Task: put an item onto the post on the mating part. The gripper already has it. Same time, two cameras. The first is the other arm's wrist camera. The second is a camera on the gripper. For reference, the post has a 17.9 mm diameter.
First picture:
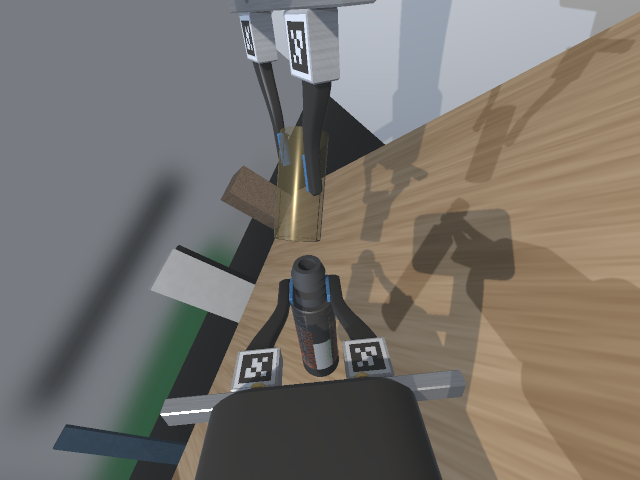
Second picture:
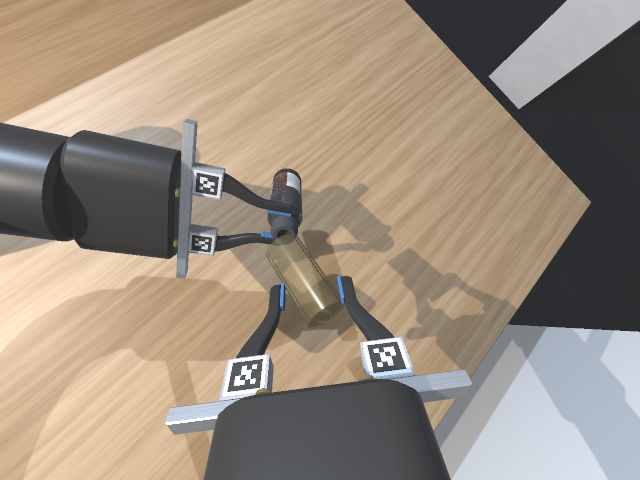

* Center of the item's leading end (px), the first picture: (297, 239)
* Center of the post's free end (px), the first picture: (306, 264)
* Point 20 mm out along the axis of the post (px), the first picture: (302, 232)
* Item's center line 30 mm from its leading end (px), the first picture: (301, 173)
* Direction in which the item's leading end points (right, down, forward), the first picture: [-0.08, 0.99, 0.09]
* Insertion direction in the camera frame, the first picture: [0.08, 0.78, 0.62]
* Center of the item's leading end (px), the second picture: (282, 247)
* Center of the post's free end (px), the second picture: (283, 235)
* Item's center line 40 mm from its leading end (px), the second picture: (318, 301)
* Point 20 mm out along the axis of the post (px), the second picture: (282, 253)
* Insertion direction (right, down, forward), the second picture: [-0.07, -0.54, 0.84]
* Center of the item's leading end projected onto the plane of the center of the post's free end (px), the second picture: (283, 231)
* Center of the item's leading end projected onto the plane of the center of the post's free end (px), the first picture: (301, 265)
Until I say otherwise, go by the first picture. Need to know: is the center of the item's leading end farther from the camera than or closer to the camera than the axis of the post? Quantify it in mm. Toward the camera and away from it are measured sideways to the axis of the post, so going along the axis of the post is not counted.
Closer, 0.6 mm
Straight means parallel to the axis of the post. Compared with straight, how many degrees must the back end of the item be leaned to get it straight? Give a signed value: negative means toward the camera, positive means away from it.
-32.5°
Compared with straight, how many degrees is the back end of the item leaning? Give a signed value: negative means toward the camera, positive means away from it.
+32.5°
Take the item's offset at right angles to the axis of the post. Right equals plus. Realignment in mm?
2.8 mm
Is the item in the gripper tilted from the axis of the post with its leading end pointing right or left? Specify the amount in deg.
Left, 12.9°
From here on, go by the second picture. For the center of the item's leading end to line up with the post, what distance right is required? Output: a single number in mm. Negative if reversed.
0.4
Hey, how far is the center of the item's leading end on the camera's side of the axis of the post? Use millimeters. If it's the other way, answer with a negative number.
2.8
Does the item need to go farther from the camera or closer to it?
Farther from the camera, by 2.8 mm.
